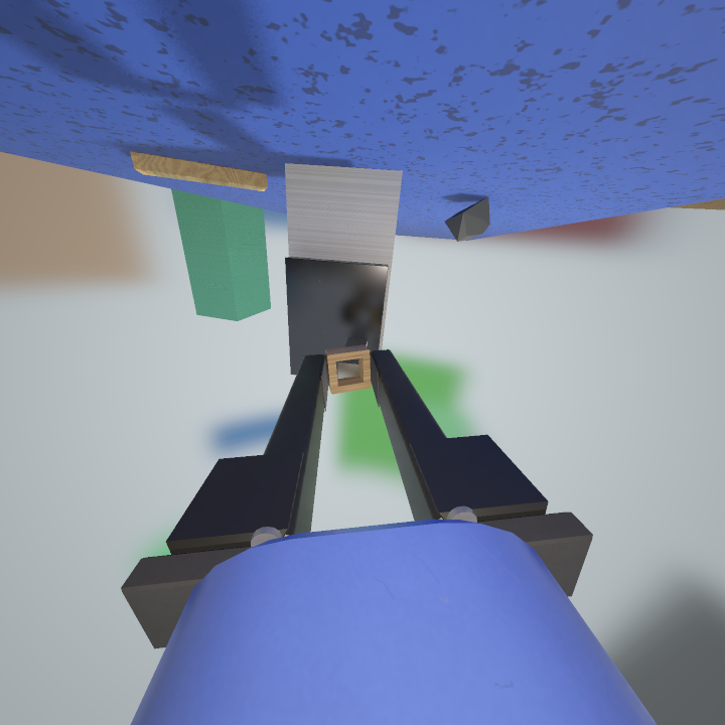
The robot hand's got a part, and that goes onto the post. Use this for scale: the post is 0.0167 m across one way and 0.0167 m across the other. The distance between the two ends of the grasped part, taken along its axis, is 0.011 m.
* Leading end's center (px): (346, 365)
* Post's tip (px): (349, 374)
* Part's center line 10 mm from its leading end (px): (349, 371)
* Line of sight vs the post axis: 28°
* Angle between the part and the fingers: 10°
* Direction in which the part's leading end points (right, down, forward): [-0.24, -0.36, 0.90]
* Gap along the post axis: 5.2 mm
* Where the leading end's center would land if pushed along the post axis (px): (347, 362)

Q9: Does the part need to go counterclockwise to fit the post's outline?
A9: No

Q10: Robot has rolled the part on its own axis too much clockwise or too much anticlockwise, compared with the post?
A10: anticlockwise

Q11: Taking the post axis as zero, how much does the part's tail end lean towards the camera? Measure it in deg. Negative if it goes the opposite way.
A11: 9

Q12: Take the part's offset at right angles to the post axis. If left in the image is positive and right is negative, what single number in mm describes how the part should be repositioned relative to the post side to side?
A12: -3.4 mm

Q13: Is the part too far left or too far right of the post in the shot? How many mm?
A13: Left, 3.4 mm

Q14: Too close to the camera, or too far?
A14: Too close.

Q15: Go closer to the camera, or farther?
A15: Farther.
